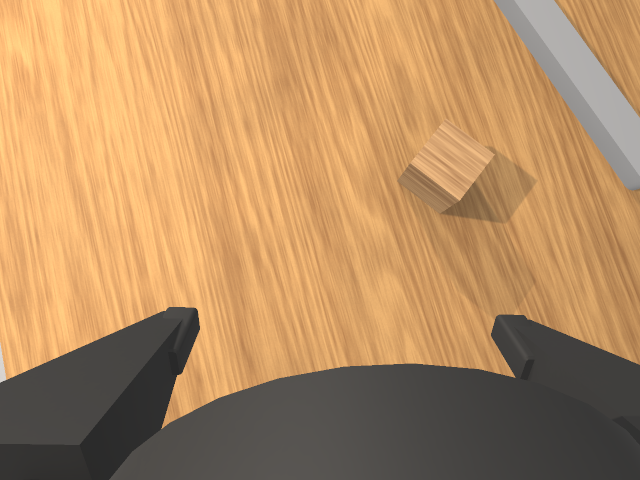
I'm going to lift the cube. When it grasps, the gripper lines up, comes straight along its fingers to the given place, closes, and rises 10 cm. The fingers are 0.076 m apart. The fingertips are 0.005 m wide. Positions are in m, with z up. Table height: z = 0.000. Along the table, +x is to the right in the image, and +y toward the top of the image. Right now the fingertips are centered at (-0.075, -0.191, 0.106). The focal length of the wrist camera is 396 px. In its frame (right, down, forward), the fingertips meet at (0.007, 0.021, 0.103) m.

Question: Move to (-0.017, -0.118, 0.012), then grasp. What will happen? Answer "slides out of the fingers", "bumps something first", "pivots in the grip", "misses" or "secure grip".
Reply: secure grip

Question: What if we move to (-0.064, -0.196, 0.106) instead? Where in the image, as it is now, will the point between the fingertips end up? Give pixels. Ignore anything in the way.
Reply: (389, 341)

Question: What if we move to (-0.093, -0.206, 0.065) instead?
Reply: (285, 359)
